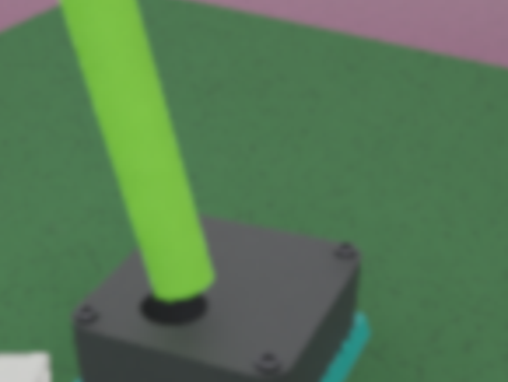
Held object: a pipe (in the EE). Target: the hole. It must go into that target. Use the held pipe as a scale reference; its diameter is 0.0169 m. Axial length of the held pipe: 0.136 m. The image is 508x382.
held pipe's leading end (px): (183, 283)
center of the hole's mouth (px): (173, 306)
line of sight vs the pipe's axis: 65°
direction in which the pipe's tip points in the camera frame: [0.29, 0.81, 0.51]
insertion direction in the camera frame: [0.07, 0.77, 0.63]
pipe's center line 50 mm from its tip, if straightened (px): (176, 107)
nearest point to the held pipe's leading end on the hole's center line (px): (172, 286)
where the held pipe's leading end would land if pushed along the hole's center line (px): (184, 302)

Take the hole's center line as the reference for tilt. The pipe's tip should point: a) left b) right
a

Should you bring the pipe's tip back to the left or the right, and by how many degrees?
The left, 13°

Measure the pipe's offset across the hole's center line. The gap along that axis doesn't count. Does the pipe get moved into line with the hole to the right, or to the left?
left

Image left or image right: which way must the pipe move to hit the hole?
Image left

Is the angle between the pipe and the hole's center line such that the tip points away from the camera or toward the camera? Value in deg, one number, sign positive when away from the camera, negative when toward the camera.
-7

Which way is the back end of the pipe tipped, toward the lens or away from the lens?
Away from the lens

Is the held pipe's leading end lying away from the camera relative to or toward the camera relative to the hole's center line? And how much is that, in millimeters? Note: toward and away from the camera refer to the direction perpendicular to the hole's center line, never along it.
away, 1.5 mm

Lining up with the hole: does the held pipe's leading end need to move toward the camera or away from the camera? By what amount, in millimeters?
toward, 1.5 mm
